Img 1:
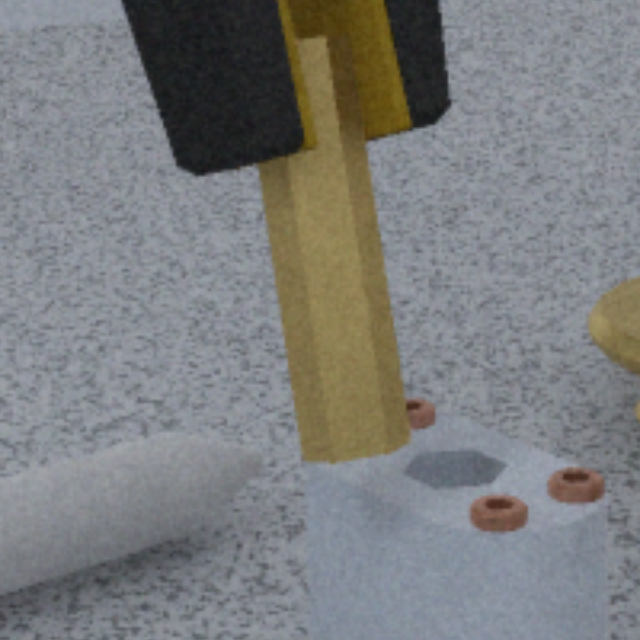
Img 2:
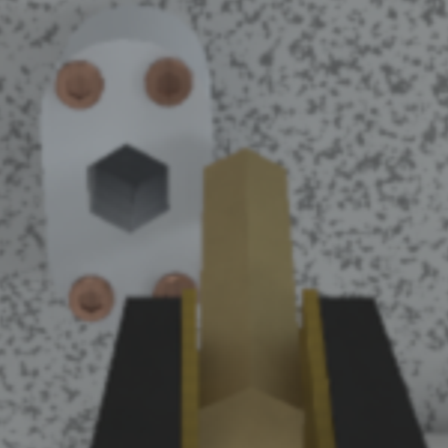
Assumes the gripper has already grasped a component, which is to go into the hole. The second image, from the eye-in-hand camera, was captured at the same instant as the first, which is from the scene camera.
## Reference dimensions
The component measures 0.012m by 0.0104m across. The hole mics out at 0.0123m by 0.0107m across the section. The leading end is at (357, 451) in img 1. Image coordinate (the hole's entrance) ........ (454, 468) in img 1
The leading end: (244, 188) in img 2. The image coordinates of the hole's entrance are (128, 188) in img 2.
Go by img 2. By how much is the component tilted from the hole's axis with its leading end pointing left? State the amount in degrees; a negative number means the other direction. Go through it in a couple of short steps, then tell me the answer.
Leading end at (244, 188)
30 mm back along its center line: (248, 338)
If it were straight, that would be at (255, 274)
The difference has a component of 6.0 px left
At about 9.42 px/mm, that's 6.0 / 9.42 = 0.6 mm
Its rear end leans asin(0.6 / 30) = 1° that way, so its leading end points right
=> -1

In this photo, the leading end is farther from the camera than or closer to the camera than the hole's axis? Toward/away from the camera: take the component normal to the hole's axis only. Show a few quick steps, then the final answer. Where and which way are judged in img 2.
Img 2: leading end at (244, 188), hole at (128, 188)
Img 1: leading end at (357, 451), hole at (454, 468)
Let g be the gap along the axis, d the offset away from img 2's camera, and s the offset to the right in img 2
s ≈ 15.0 mm
In img 2 it looks -2.1 mm out along the axis: 0.3 g + 0.94 d - 0.13 s = -2.1
In img 1 it looks 1.9 mm out along the axis: 0.93 g + 0.3 d - 0.23 s = 1.9
Solving: g = 6.5 mm, d = -2.2 mm
=> closer

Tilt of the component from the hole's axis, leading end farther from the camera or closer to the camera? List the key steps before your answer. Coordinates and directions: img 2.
If it were straight, the component would be seen about 18° from end-on
It's seen about 32° from end-on
Its rear end leans 32 - 18 = 14° farther from the camera, so its leading end points closer to the camera
=> closer
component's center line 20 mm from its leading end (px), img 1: (329, 268)
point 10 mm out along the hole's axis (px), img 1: (453, 384)
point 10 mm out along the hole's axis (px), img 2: (124, 213)
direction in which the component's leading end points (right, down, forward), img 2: [0.02, -0.52, 0.85]
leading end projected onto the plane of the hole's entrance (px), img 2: (242, 173)
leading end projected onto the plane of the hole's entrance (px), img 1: (358, 508)
